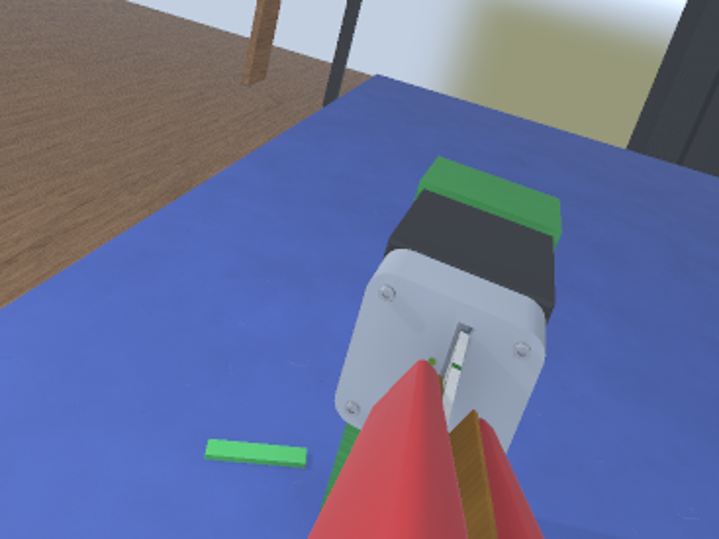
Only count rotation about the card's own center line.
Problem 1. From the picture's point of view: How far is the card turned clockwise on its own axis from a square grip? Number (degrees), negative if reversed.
-26
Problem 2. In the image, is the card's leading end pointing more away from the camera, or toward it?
away
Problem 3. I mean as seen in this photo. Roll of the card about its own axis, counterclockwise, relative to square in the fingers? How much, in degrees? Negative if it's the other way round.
26
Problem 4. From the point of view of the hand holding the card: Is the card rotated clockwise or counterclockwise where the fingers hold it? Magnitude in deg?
counterclockwise, 26 deg
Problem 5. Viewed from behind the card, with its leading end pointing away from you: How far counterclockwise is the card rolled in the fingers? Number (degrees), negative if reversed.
26
